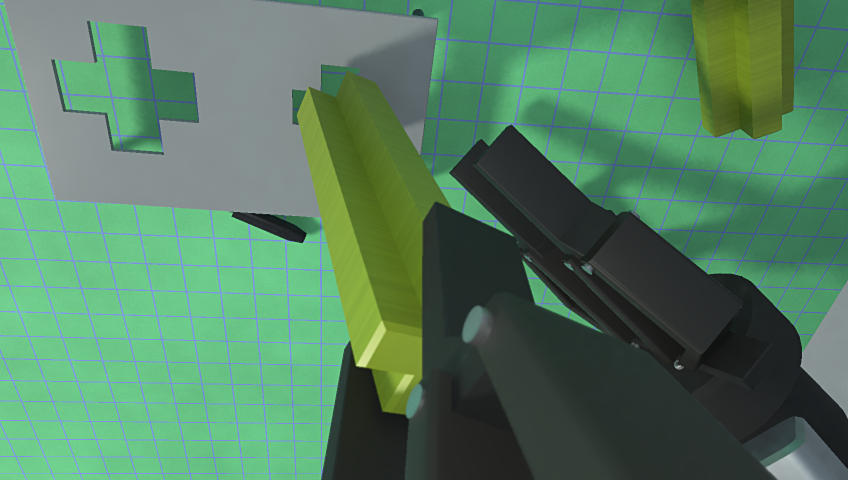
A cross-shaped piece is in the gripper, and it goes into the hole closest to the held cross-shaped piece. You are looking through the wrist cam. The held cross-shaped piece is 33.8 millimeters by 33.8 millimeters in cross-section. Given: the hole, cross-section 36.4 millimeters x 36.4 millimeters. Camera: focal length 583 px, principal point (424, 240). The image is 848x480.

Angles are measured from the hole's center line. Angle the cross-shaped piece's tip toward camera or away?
toward
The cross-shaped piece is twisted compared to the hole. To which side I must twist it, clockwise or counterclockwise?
Counterclockwise
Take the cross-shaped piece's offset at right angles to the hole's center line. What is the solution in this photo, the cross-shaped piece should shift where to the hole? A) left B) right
A
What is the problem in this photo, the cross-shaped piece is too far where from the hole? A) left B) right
B
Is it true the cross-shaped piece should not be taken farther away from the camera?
No
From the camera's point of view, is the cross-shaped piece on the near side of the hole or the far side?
The near side.
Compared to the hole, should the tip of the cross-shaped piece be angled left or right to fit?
Right.
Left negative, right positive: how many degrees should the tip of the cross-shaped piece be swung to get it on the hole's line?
11°
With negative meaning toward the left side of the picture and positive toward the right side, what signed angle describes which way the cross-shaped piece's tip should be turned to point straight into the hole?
+11°
